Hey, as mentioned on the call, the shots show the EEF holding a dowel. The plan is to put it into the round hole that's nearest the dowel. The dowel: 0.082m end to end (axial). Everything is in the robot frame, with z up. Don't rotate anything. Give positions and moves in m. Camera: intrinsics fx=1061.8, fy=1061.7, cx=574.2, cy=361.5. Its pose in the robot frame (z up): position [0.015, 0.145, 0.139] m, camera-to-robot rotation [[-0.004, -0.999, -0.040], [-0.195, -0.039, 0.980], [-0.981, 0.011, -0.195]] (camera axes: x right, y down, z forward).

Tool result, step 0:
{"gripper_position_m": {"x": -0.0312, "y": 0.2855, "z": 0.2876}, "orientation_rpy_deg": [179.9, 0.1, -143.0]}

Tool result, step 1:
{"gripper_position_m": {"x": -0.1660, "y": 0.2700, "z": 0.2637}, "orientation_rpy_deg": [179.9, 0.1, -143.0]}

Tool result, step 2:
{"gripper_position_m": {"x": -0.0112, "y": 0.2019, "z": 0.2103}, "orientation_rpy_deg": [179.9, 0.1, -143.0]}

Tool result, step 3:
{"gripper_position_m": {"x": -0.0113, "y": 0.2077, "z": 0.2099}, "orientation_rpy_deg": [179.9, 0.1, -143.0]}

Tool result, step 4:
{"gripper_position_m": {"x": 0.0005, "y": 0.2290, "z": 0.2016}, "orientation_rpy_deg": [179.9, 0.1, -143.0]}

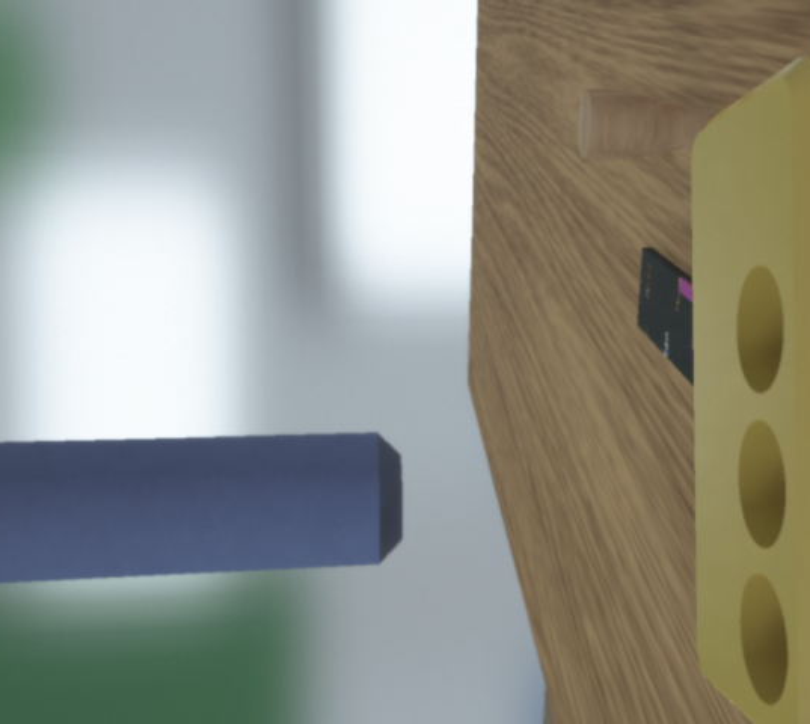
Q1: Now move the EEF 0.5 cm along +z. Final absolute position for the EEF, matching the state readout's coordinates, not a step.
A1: {"x": 0.0005, "y": 0.2290, "z": 0.2066}
